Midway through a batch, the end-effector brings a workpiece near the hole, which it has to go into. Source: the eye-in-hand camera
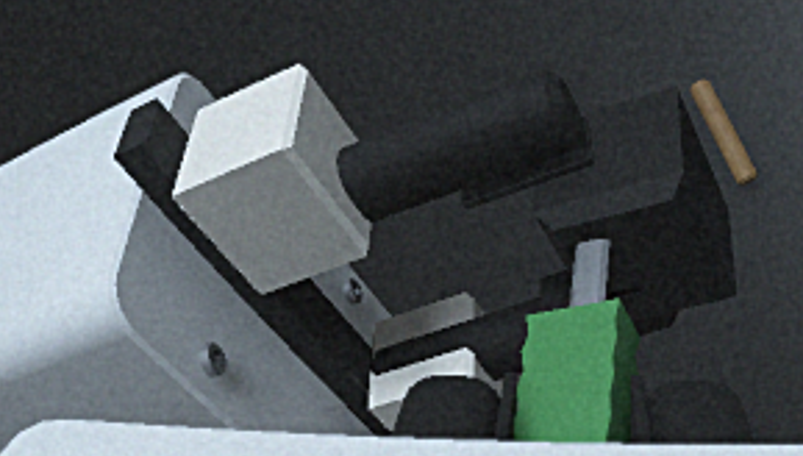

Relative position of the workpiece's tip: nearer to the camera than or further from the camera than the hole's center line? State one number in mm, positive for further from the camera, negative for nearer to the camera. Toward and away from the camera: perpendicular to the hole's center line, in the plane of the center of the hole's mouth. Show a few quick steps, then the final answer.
Tip at (592, 242), hole at (624, 292)
Gap along the axis ≈ 1.8 mm
Pushed straight in, it lands at (592, 232)
Its miss has a component of 60.2 px nearer to the camera
Scale that way ≈ 4.72 px/mm
Offset = 60.2 / 4.72 = 12.8 mm
=> -12.8

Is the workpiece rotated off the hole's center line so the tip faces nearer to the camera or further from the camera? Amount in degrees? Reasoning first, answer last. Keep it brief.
Tip at (592, 242)
30 mm back along its center line: (573, 430)
If it were straight, that would be at (588, 430)
The difference has a component of 0.4 px further from the camera
At about 4.57 px/mm, that's 0.4 / 4.57 = 0.1 mm
Its tail end leans asin(0.1 / 30) = 0° that way
=> 0°

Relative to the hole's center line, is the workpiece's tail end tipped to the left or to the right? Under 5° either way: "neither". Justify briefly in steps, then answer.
Tip at (592, 242)
30 mm back along its center line: (573, 430)
If it were straight, that would be at (588, 430)
The difference has a component of 14.1 px to the left
At about 8.52 px/mm, that's 14.1 / 8.52 = 1.7 mm
Its tail end leans asin(1.7 / 30) = 3° that way, so its tip points to the right
=> neither

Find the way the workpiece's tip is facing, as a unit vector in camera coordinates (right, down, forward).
[0.09, -0.75, 0.65]
